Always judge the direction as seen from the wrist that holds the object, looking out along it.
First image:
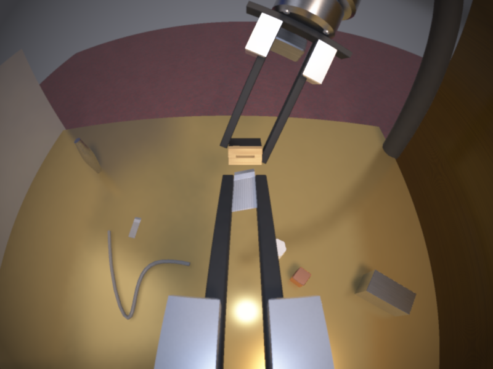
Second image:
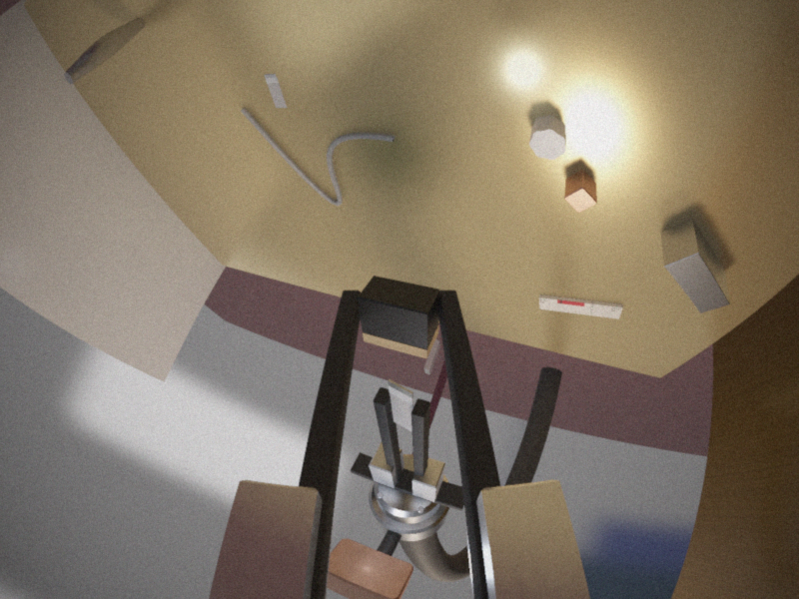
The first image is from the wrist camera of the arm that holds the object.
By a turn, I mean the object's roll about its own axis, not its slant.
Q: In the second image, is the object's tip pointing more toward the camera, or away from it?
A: Toward
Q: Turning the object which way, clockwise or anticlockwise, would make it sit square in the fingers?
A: Clockwise
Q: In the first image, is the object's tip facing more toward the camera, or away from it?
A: Away
